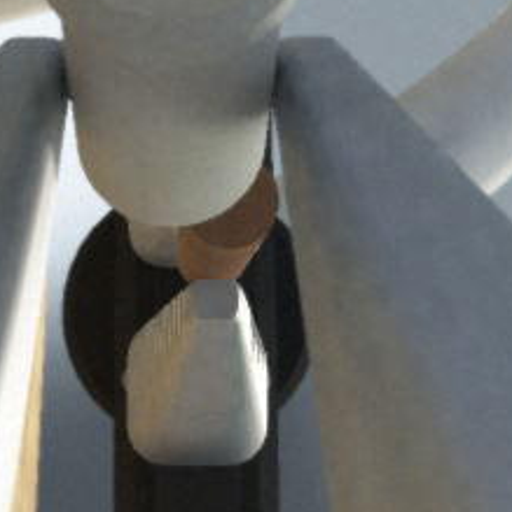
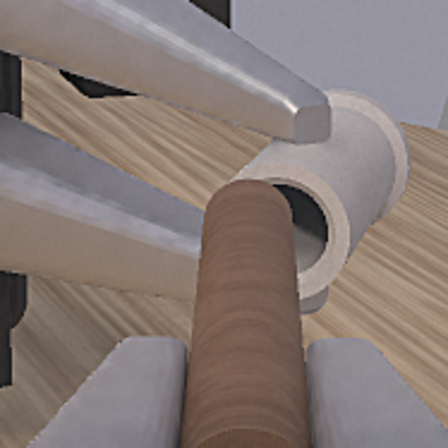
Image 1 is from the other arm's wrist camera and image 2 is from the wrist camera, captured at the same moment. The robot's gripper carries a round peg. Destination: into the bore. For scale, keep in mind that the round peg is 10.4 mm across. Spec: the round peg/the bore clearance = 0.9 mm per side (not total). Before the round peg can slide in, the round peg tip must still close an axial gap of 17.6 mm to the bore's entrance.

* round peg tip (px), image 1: (230, 199)
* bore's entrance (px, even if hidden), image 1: (170, 136)
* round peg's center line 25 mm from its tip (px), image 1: (222, 223)
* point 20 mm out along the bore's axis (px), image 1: (170, 209)
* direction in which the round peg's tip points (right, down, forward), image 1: [0.01, -0.31, -0.95]
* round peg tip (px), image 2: (248, 221)
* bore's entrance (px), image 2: (279, 232)
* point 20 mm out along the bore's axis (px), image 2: (240, 279)
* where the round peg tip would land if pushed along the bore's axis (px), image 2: (282, 184)
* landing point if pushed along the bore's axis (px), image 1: (236, 133)

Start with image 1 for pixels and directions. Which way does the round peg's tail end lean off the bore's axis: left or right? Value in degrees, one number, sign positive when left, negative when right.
1

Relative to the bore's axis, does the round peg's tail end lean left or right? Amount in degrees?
1 deg left

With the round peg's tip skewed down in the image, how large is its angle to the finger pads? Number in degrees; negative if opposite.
0

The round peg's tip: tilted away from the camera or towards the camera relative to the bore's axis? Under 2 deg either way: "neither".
towards

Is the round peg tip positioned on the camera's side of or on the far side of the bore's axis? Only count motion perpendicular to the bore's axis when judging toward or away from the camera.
far side

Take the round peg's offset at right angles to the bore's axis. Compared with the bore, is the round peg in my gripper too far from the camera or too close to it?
It's too far from the camera.
